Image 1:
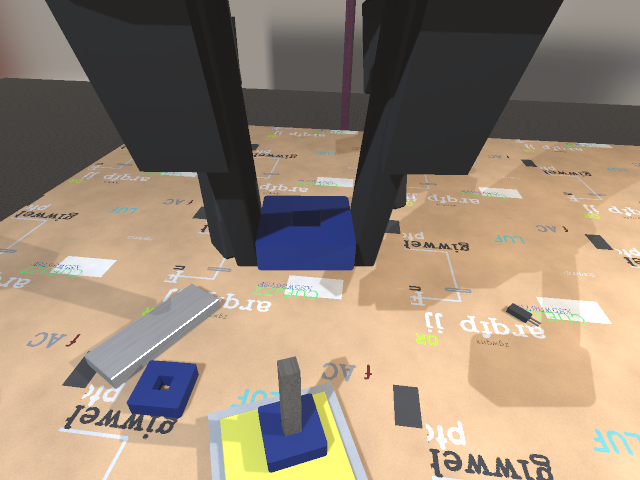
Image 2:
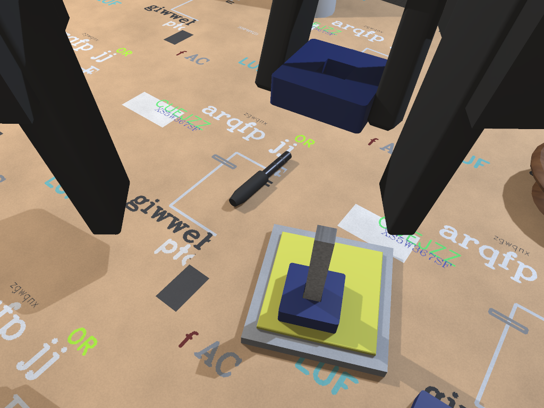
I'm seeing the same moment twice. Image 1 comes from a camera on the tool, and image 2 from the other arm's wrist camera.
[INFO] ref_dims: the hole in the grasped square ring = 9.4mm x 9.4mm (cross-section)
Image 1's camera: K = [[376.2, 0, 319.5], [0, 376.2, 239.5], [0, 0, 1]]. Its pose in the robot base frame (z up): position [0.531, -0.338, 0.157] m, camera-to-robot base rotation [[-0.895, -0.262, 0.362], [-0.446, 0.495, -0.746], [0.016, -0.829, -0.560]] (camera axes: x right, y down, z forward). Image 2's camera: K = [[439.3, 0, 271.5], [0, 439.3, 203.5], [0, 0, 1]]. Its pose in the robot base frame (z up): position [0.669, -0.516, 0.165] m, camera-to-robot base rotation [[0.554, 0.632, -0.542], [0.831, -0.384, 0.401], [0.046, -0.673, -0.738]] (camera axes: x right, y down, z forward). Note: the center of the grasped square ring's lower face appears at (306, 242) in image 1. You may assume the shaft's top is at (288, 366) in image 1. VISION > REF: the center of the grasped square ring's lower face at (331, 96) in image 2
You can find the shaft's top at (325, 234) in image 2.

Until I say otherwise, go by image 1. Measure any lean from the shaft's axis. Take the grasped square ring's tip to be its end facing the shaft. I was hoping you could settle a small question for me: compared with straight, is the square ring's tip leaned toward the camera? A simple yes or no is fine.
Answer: No
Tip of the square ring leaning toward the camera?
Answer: No
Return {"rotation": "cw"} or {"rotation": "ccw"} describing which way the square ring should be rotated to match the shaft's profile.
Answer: {"rotation": "ccw"}
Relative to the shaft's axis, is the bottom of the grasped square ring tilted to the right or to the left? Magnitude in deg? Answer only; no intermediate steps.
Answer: 0°
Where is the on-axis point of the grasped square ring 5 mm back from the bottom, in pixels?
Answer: (306, 230)
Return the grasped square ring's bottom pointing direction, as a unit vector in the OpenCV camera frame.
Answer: [-0.02, 0.81, 0.59]
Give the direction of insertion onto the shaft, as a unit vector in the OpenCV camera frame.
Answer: [-0.02, 0.83, 0.56]
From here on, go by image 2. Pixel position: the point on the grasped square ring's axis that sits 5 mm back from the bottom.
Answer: (333, 82)
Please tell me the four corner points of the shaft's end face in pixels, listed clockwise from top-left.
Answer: (317, 224), (337, 228), (334, 244), (314, 240)
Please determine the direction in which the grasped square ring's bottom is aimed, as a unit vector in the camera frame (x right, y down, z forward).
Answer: [-0.06, 0.70, 0.71]
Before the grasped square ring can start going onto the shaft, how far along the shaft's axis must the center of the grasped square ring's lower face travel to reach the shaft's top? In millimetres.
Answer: 65.9 mm
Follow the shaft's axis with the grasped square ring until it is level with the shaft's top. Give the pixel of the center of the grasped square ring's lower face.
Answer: (309, 226)
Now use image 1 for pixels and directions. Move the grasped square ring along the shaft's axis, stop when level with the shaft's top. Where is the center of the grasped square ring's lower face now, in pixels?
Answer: (306, 366)
